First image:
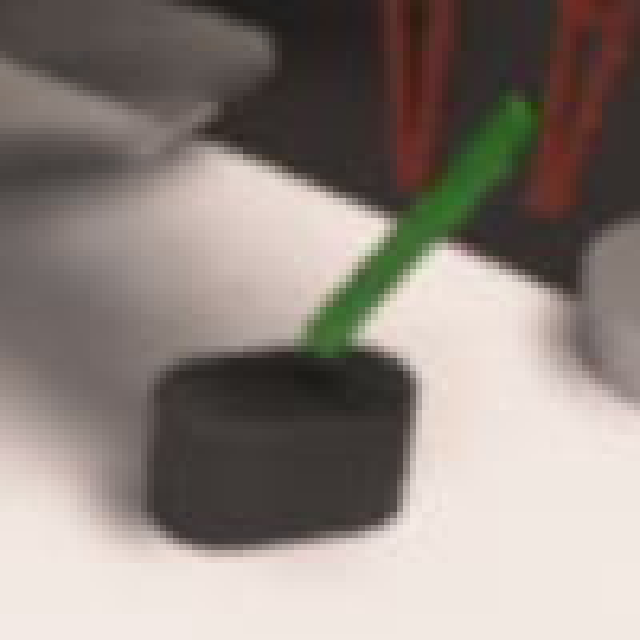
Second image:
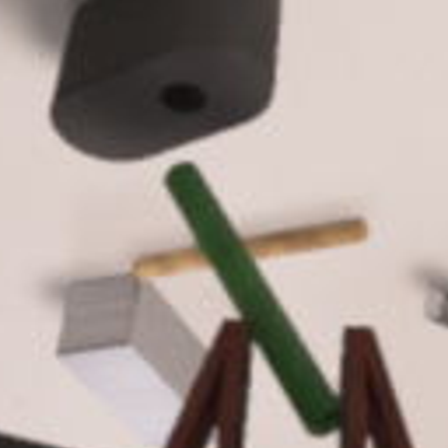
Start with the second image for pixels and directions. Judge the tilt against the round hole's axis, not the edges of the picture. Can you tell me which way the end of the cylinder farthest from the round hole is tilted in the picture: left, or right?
Right

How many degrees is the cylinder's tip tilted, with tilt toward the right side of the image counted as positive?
-31°

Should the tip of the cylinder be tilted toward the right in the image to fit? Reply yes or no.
yes

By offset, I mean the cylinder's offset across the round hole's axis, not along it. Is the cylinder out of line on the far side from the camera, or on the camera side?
On the far side from the camera, 5.6 mm.

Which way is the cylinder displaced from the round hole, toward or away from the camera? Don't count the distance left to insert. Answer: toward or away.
away

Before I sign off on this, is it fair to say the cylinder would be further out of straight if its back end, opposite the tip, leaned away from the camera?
No

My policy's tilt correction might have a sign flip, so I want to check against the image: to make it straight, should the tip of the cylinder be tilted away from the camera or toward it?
The tip should be tilted toward the camera.
